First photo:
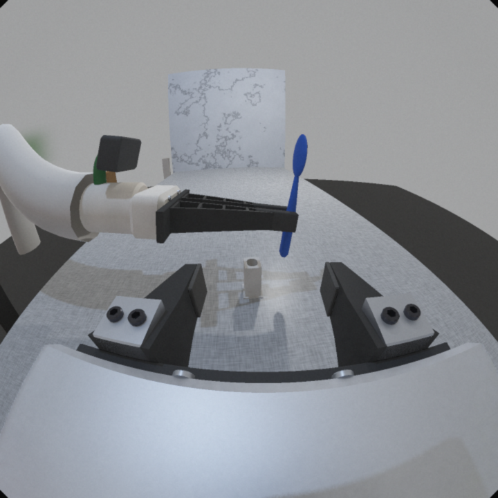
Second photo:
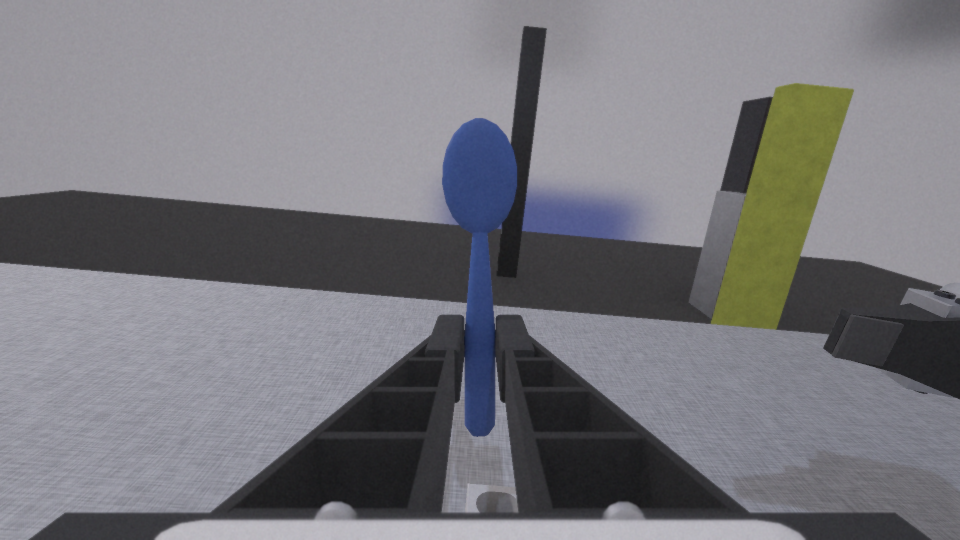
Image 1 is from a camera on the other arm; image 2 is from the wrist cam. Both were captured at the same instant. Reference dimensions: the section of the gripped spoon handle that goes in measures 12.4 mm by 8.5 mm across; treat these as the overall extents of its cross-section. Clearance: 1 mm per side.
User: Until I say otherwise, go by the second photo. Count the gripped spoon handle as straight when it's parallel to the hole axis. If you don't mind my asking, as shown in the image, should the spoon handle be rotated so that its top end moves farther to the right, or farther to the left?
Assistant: Its top end should move 6° farther to the right.
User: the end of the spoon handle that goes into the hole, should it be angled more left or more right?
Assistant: left
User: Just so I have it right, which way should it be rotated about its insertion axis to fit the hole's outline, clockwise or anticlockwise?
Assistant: Clockwise
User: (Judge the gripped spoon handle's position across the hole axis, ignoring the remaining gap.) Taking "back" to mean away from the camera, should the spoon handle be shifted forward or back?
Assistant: forward
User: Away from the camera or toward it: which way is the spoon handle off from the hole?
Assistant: away
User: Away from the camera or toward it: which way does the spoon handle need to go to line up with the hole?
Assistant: toward
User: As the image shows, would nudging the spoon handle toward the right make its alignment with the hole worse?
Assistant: No
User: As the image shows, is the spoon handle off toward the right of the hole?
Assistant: No
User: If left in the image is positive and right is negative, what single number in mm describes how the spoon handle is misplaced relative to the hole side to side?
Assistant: +9 mm
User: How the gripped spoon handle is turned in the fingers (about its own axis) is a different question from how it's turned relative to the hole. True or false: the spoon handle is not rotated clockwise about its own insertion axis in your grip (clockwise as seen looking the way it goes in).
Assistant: True
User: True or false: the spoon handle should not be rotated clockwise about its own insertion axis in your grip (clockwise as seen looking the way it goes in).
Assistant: False
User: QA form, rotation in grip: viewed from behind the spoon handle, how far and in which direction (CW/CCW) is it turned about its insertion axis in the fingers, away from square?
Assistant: 6° CCW
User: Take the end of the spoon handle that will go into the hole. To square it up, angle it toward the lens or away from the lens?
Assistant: Away from the lens
